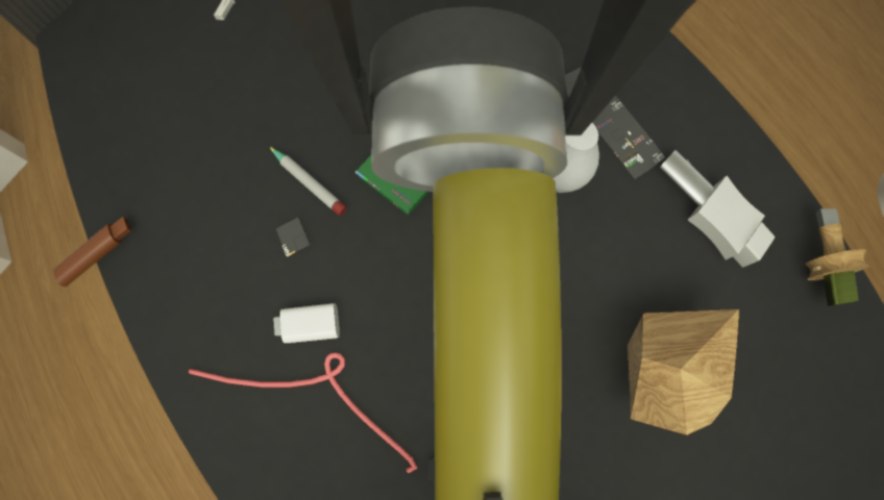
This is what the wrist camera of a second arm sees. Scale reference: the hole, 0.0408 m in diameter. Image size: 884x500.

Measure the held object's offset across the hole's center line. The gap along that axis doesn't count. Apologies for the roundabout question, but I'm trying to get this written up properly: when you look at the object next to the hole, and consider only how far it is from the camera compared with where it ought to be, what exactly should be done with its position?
Move it closer to the camera
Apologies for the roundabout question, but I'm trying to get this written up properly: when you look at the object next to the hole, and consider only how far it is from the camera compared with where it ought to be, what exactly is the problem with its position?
It's too far from the camera
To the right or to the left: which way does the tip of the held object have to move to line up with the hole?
Left
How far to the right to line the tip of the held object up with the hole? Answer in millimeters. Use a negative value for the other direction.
-7.0
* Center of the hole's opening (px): [469, 168]
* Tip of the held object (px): [494, 186]
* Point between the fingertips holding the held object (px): [485, 470]
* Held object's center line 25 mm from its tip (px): [496, 269]
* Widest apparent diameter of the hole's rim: 150 px
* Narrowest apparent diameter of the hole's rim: 46 px
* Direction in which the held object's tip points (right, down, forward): [-0.01, -0.99, 0.14]
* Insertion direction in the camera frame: [-0.01, -0.99, 0.14]
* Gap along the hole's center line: 0.8 mm
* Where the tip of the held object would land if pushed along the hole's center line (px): [494, 183]
